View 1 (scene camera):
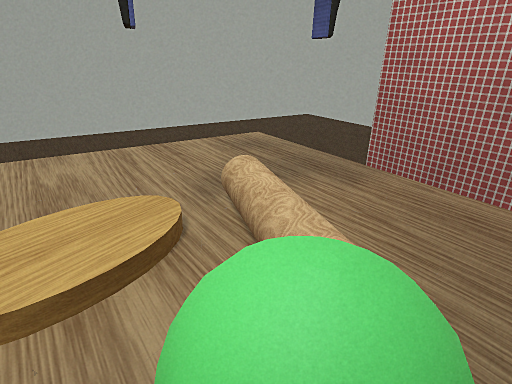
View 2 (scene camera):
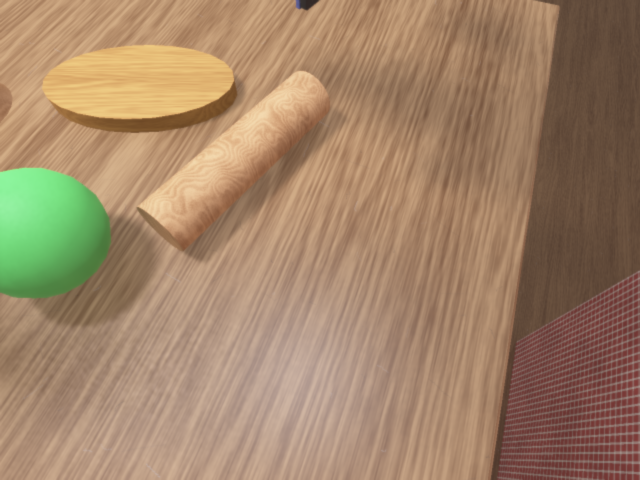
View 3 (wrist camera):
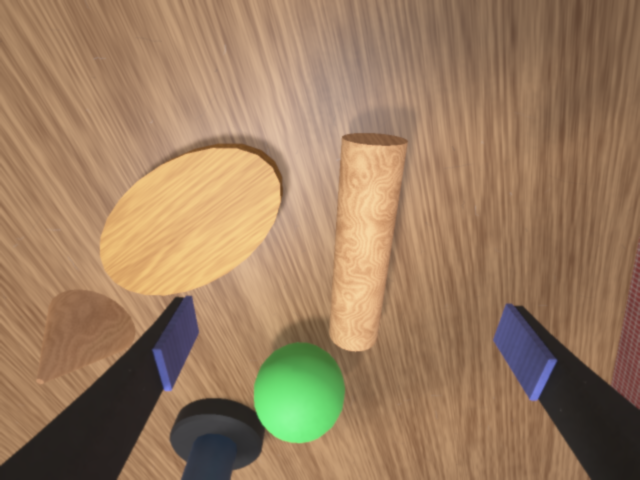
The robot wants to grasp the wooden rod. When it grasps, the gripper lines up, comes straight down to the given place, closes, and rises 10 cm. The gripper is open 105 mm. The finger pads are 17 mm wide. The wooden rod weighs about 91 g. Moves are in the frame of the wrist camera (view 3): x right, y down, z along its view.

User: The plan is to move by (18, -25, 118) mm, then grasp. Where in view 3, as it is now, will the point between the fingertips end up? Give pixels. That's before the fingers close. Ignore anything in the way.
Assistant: (359, 243)

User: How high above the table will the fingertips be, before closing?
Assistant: 4 mm

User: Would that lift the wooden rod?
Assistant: Yes

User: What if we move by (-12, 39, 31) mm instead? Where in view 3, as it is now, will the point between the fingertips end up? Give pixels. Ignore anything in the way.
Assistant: (314, 388)

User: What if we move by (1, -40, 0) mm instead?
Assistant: (350, 202)

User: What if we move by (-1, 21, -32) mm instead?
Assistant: (354, 431)

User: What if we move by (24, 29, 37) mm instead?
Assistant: (392, 361)

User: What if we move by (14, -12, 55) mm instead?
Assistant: (364, 268)

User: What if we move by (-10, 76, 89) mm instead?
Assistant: (319, 407)

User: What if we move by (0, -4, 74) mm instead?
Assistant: (336, 279)

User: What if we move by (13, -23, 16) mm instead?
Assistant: (377, 250)
